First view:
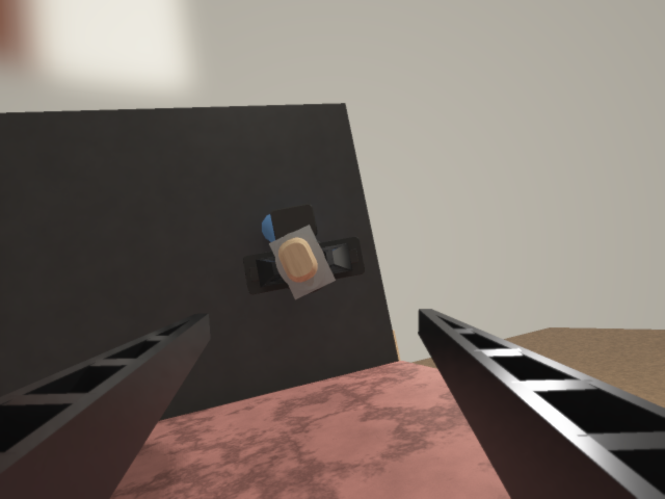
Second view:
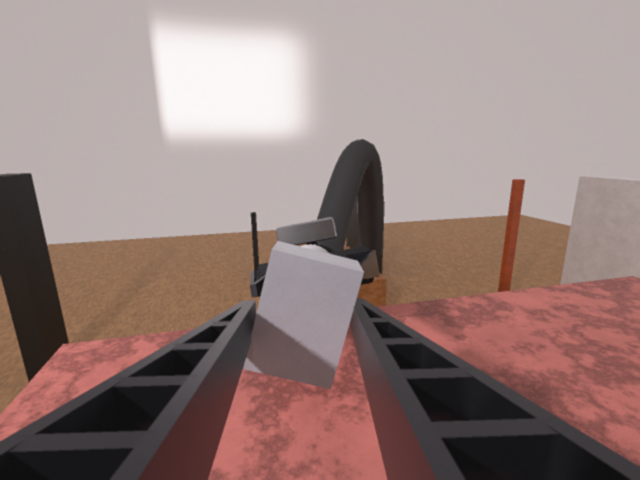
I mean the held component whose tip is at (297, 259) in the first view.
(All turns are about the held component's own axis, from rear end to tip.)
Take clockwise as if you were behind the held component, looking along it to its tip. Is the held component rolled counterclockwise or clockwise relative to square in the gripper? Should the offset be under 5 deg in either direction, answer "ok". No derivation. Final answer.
Clockwise
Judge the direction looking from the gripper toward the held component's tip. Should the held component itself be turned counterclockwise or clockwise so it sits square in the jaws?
Counterclockwise
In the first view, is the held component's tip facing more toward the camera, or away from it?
Toward
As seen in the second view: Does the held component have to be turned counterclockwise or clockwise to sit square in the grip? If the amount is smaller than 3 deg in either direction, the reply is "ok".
Counterclockwise
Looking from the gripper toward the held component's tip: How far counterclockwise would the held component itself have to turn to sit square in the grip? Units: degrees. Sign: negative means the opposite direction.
15
